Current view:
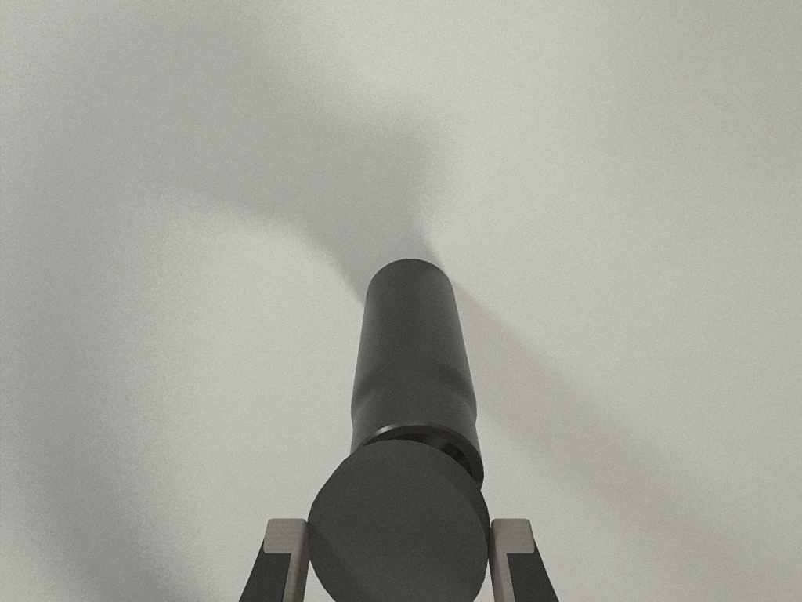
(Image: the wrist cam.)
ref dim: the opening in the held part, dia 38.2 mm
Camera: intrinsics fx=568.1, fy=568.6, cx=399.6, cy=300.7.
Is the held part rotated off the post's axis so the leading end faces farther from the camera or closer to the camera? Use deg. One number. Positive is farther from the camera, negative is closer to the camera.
+16.7
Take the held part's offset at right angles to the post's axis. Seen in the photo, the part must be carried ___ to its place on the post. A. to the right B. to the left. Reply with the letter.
A
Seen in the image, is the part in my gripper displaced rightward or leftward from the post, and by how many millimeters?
Leftward, 3.2 mm
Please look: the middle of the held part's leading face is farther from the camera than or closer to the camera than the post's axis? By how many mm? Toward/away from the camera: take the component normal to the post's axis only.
Farther, 0.3 mm
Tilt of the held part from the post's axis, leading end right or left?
Right
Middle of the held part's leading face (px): [404, 521]
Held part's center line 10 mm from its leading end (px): [395, 543]
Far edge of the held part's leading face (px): [400, 599]
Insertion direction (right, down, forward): [0.00, -0.41, 0.91]
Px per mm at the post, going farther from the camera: 2.9
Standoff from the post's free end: 14.3 mm
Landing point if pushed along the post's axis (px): [404, 480]
